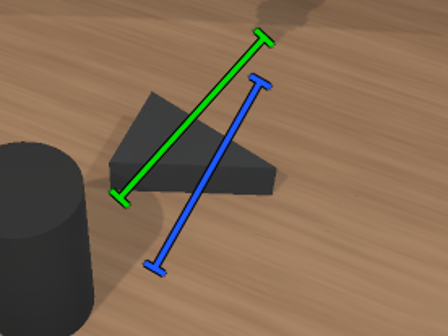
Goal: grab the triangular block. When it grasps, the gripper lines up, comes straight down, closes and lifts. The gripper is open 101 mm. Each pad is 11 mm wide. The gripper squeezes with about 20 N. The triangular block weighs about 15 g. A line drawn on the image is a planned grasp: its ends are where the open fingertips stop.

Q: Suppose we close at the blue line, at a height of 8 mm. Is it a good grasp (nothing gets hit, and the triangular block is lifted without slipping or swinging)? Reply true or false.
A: true
